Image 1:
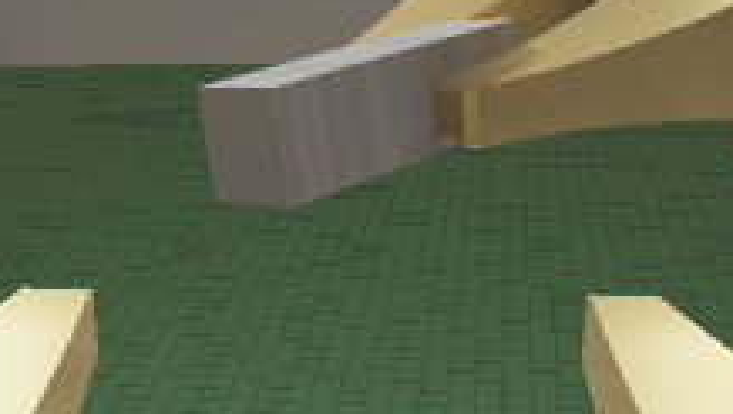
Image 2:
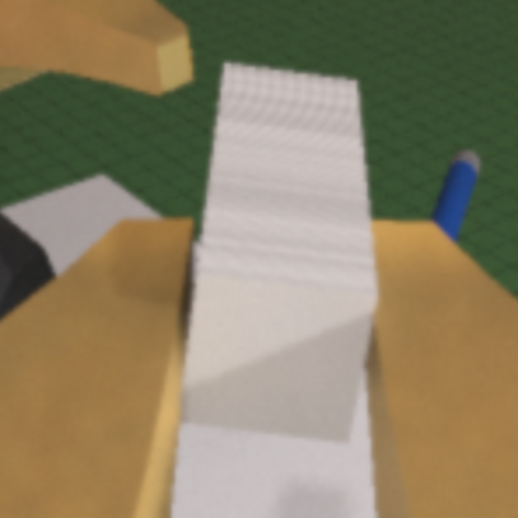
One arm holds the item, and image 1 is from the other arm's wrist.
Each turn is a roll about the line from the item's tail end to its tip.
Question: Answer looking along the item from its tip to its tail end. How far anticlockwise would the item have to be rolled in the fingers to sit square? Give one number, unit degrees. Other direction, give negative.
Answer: -7

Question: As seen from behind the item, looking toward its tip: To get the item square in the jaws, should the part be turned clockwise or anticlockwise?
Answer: anticlockwise

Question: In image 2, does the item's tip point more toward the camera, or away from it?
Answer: away
